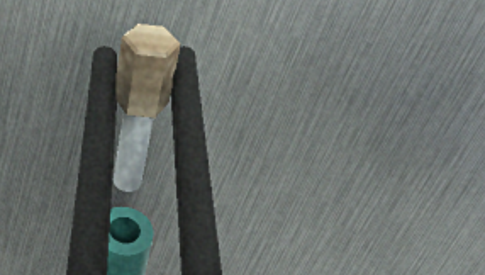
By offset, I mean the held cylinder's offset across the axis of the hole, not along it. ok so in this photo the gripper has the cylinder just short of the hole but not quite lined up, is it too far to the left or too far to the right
too far to the left
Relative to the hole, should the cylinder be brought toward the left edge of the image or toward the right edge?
It should be brought toward the right edge.
